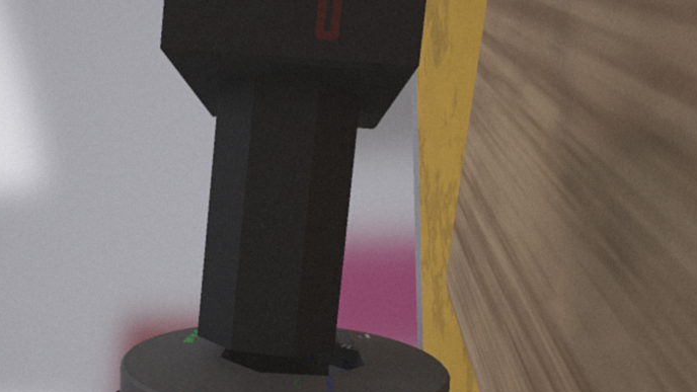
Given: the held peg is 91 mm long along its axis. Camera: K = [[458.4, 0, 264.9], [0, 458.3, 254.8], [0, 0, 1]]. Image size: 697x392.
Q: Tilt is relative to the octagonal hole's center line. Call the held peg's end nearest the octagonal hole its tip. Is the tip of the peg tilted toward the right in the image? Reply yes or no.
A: no
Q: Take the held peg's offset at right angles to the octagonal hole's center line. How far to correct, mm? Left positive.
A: -7.2 mm
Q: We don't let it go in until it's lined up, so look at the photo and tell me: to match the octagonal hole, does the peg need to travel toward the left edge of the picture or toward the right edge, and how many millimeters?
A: Toward the right edge, 7.2 mm
